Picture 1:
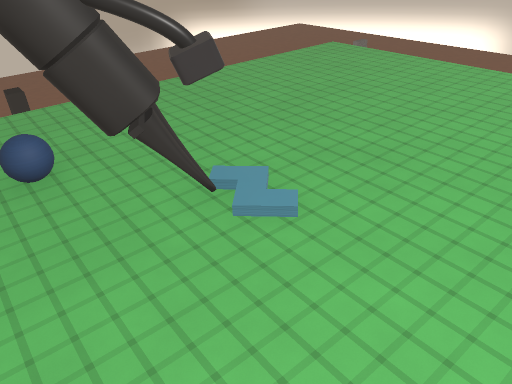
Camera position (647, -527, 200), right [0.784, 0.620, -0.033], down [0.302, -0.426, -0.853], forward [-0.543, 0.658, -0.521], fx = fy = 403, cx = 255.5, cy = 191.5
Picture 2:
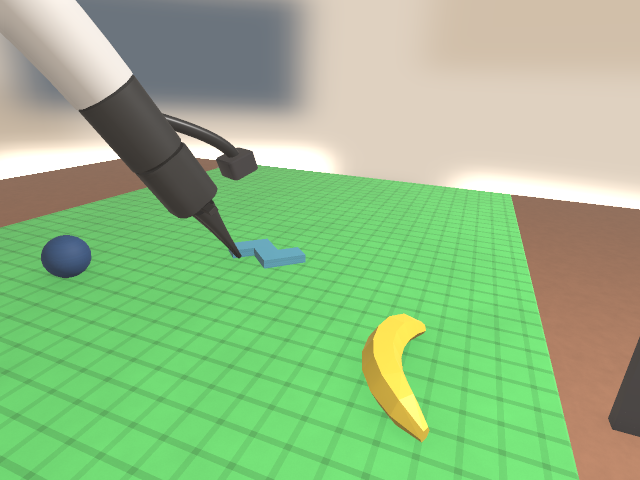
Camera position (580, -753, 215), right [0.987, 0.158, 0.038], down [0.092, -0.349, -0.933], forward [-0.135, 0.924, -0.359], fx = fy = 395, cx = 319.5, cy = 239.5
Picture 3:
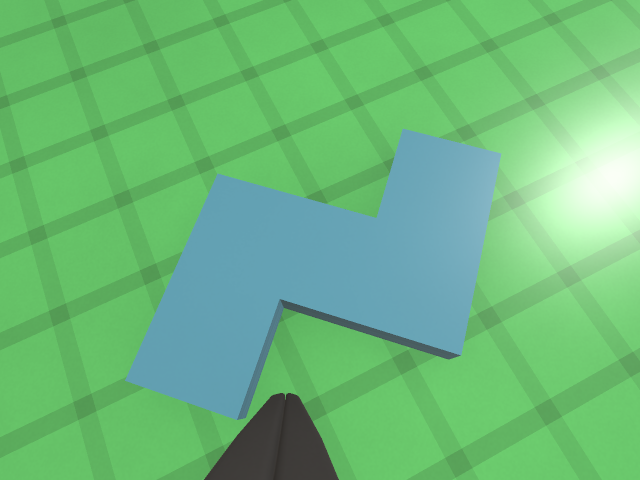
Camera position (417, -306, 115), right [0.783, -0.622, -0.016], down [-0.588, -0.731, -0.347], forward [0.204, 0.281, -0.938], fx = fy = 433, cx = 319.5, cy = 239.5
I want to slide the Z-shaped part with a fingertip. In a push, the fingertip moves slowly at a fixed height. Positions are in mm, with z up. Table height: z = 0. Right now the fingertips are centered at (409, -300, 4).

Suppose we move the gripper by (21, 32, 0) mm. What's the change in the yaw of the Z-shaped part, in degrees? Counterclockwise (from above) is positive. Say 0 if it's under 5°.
-20

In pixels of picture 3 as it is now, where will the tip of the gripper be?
(275, 250)

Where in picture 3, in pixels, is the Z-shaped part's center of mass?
(329, 263)

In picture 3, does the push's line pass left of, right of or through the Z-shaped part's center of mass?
Left of it

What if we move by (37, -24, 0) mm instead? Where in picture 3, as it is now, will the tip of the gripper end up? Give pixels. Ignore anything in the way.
(466, 381)

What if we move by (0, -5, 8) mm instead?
(294, 420)
